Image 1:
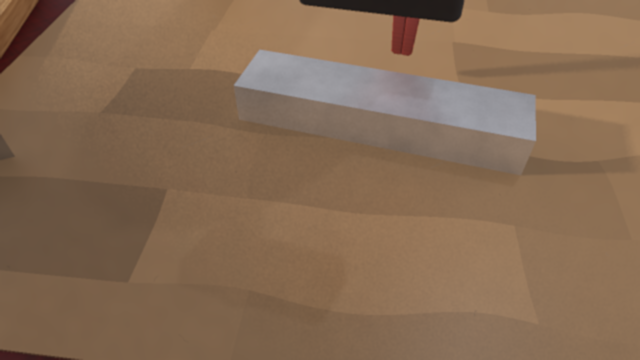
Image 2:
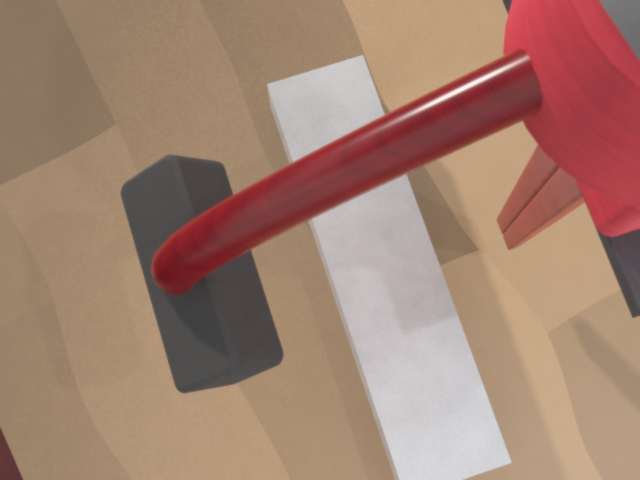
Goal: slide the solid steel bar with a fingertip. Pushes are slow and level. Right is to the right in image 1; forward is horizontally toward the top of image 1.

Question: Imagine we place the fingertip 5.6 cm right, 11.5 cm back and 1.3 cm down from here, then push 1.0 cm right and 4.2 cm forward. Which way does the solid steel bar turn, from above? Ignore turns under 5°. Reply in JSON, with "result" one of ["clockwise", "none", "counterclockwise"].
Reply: {"result": "counterclockwise"}
